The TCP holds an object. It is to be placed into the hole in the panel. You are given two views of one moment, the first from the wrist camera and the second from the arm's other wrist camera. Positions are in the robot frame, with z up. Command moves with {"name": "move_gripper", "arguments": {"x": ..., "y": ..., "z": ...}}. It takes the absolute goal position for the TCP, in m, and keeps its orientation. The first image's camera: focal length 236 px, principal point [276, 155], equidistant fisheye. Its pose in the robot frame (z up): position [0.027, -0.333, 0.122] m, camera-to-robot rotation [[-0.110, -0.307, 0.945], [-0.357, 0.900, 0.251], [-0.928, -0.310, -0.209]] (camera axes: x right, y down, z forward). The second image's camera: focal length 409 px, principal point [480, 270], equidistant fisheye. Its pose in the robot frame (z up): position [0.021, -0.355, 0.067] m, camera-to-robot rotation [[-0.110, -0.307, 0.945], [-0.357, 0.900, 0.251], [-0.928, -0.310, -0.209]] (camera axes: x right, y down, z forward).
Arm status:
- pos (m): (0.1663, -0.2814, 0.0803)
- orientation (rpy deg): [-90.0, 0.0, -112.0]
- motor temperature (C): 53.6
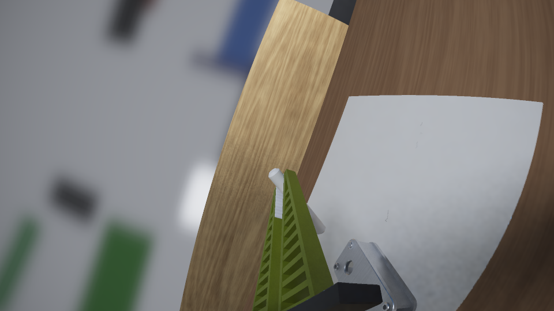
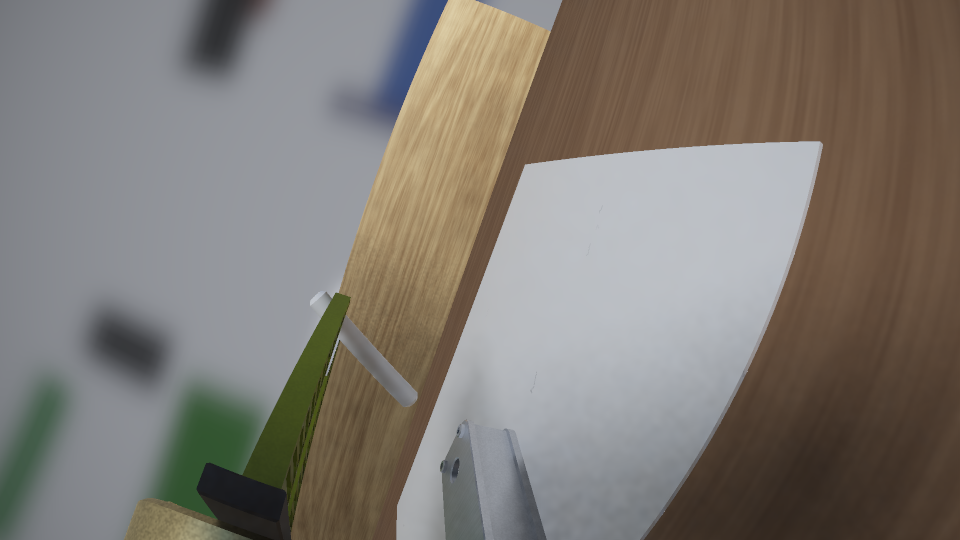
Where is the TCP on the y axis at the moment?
-0.2814

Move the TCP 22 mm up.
{"name": "move_gripper", "arguments": {"x": 0.1663, "y": -0.2814, "z": 0.1023}}
